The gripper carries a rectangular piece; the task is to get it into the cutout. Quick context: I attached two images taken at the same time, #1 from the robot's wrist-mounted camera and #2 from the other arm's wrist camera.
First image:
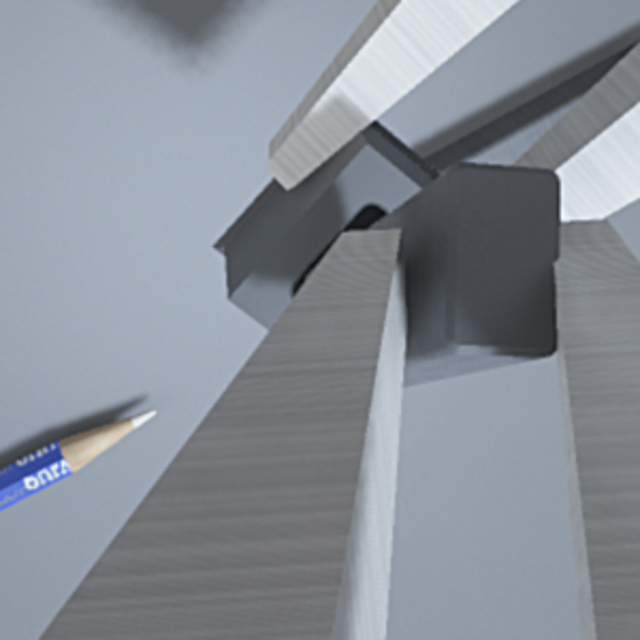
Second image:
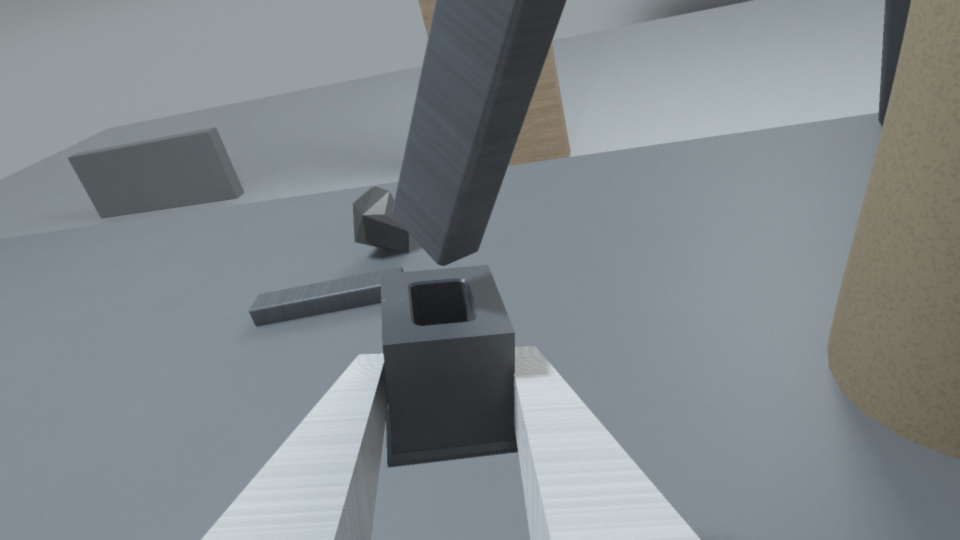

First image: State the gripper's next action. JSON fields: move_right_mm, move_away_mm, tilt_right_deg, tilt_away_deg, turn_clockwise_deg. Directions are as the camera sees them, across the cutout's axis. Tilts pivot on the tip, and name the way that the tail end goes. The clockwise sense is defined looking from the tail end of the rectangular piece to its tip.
{"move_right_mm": 6.3, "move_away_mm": -4.3, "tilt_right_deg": -12, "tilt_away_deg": 23, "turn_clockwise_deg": 35}

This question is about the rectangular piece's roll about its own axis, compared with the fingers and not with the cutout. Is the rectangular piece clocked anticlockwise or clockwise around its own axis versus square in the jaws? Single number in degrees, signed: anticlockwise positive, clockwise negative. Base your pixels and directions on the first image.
-4
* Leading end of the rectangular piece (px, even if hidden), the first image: [339, 332]
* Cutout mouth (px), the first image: [358, 269]
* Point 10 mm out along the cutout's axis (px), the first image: [365, 288]
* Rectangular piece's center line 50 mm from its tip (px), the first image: [409, 301]
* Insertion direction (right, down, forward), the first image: [-0.26, -0.18, 0.95]
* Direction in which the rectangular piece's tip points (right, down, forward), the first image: [-0.34, 0.26, 0.90]
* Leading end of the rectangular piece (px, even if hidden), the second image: [434, 233]
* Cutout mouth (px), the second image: [441, 300]
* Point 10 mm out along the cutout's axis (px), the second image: [439, 262]
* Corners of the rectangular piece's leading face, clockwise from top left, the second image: [393, 216], [428, 203], [475, 251], [440, 266]
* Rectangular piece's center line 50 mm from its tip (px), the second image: [487, 42]
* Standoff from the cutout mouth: 14 mm
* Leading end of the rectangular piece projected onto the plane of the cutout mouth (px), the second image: [437, 286]
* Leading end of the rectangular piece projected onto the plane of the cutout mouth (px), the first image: [331, 303]
